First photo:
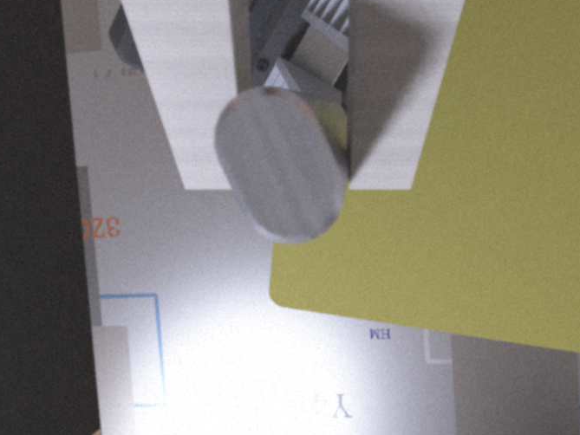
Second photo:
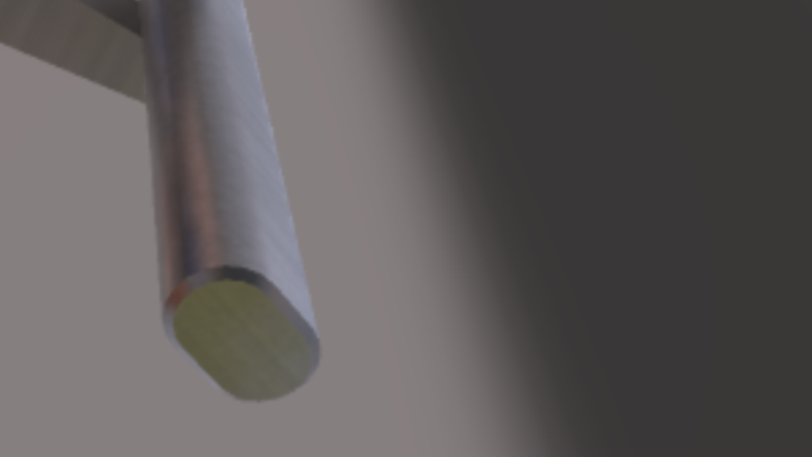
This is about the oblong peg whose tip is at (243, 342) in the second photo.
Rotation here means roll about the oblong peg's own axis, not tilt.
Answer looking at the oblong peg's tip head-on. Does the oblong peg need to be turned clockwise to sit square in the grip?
No
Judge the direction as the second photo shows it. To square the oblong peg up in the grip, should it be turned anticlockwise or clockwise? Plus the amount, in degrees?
Anticlockwise, 24.5 degrees
